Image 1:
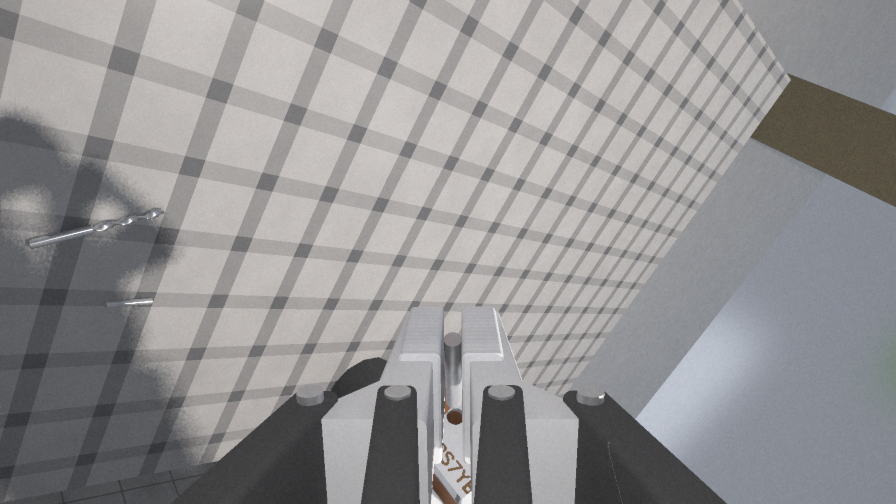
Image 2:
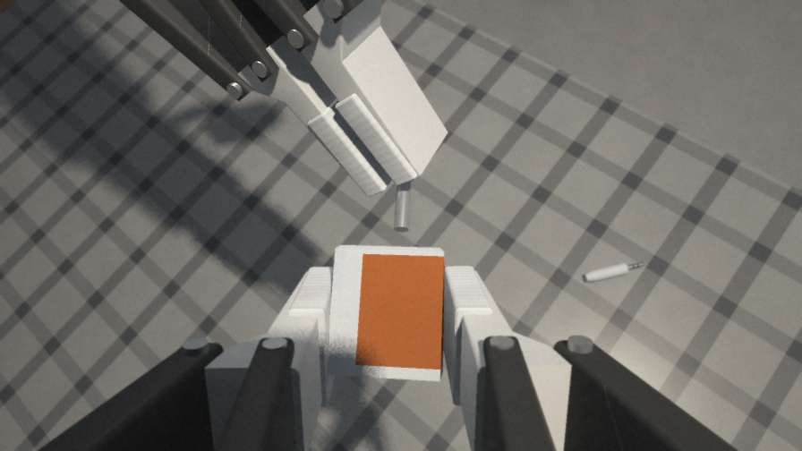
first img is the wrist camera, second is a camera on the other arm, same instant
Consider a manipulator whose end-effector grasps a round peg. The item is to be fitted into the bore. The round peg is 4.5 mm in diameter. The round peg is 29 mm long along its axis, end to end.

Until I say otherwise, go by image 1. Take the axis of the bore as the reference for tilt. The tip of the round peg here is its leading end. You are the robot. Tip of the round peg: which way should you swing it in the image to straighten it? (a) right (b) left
b

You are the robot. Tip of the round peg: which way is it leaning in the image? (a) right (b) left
a

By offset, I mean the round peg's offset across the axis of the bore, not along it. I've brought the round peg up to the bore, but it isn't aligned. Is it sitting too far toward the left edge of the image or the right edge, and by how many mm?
The left edge, 1.1 mm

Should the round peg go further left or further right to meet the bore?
right

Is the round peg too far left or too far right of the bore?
left

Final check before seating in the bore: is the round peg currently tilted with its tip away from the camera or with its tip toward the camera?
It is tilted with its tip 5.0° toward the camera.
